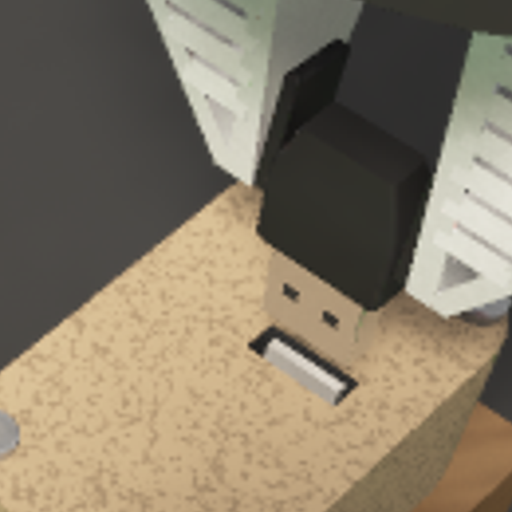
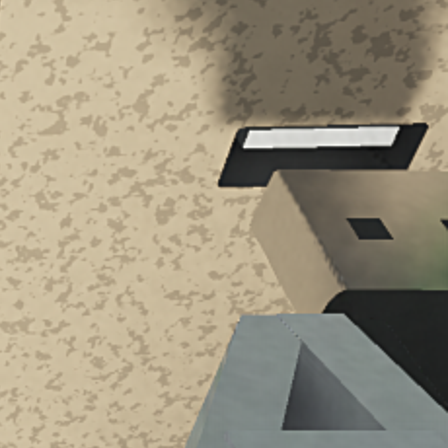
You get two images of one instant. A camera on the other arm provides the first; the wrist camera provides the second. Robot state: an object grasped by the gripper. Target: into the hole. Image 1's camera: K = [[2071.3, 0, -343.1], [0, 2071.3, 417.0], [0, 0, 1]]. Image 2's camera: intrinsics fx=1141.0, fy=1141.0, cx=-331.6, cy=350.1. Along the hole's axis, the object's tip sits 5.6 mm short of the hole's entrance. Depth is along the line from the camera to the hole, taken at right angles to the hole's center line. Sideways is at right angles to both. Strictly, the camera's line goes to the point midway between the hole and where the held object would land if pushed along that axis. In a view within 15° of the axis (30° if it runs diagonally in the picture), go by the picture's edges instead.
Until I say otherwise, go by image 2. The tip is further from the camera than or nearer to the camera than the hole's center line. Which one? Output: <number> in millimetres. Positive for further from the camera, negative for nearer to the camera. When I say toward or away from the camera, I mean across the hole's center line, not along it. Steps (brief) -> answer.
Image 2: tip at [358, 197], hole at [320, 156]
Image 1: tip at [315, 327], hole at [302, 364]
Let g be the gap along the axis, d the offset away from image 2's camera, and s the offset to the right in image 2
s ≈ 0.3 mm
In image 2 it looks 3.3 mm out along the axis: 0.69 g + 0.73 d = 3.3
In image 1 it looks 4.3 mm out along the axis: 0.65 g - 0.71 d + 0.26 s = 4.3
Solving: g = 5.6 mm, d = -0.8 mm
Answer: -0.8
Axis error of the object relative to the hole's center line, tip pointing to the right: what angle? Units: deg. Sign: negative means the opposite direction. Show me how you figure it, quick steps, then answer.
Tip at [358, 197]
10 mm back along its center line: [431, 311]
If it were straight, that would be at [439, 304]
The difference has a component of 9.7 px to the left
At about 21.14 px/mm, that's 9.7 / 21.14 = 0.5 mm
Its tail end leans asin(0.5 / 10) = 3° that way, so its tip points to the right
Answer: +3
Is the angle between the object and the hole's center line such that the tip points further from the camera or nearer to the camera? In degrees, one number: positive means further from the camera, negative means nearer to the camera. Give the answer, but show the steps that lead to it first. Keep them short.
If it were straight, the object would be seen about 46° from end-on
It's seen about 47° from end-on
Its tail end leans 47 - 46 = 1° further from the camera, so its tip points nearer to the camera
Answer: -1
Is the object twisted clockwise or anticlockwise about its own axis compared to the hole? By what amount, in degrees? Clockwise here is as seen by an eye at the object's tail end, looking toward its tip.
clockwise, 1 deg
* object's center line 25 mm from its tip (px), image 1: [356, 172]
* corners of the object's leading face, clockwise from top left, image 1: [258, 309], [284, 286], [372, 346], [346, 369]
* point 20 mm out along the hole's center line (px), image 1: [341, 245]
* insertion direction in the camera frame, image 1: [0.04, 0.61, 0.79]
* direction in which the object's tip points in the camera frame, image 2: [0.02, -0.72, 0.70]
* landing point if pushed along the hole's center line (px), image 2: [320, 146]
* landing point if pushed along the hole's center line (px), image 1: [304, 359]
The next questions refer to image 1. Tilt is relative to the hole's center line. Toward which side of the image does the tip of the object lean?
Right
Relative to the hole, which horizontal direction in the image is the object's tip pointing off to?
Right
